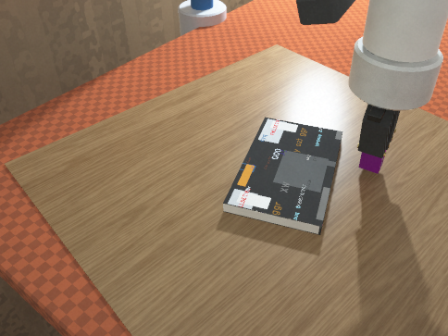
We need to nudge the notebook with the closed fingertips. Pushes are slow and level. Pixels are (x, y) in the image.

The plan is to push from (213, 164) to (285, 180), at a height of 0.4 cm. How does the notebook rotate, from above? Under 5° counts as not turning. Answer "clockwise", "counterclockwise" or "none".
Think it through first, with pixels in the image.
In the image, it goes mostly right.
The center of mass is at (288, 167).
The push's line passes below the center of mass.
Pushing right, below the center of mass, turns it counterclockwise.
Answer: counterclockwise
